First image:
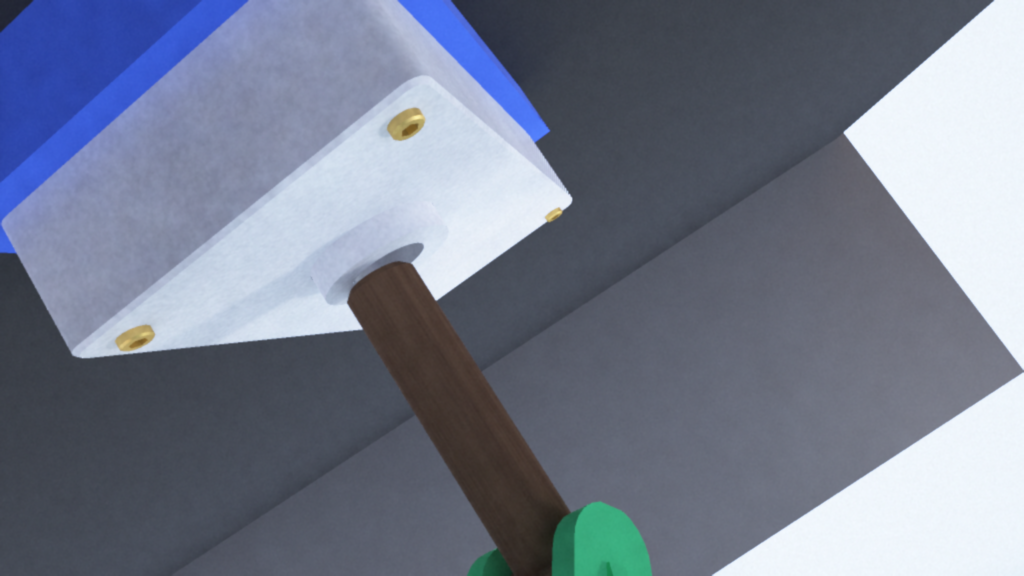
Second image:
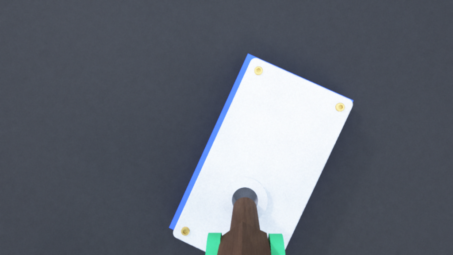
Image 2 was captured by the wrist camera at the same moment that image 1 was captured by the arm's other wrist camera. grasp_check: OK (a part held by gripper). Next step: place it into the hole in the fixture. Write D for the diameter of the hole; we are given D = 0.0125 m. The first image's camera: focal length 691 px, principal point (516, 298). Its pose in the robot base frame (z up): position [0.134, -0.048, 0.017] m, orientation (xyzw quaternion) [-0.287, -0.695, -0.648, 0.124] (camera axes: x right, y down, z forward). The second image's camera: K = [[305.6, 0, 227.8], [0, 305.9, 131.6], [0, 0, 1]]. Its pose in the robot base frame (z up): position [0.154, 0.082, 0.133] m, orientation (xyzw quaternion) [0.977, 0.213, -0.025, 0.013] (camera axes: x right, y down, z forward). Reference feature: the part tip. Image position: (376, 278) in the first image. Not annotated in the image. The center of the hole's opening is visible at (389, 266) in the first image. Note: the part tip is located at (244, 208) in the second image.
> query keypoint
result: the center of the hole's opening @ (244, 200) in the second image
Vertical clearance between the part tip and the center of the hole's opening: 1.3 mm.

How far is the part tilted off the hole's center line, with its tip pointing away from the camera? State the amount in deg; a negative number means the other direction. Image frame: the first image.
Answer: 0
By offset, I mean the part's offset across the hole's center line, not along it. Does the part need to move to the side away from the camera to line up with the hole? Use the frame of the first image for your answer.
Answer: Yes
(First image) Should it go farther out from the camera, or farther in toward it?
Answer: Farther out from the camera, 3 mm.
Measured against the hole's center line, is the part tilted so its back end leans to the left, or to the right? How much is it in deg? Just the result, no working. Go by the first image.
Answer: 0°
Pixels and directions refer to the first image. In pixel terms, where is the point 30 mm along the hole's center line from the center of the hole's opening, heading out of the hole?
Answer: (494, 433)
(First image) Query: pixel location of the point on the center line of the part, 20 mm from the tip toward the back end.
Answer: (448, 392)
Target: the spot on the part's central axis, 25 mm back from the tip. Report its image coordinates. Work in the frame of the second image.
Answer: (244, 225)
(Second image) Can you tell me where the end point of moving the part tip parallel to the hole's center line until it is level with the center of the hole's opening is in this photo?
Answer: (244, 207)
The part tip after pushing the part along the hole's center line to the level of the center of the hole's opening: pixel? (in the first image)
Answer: (372, 271)
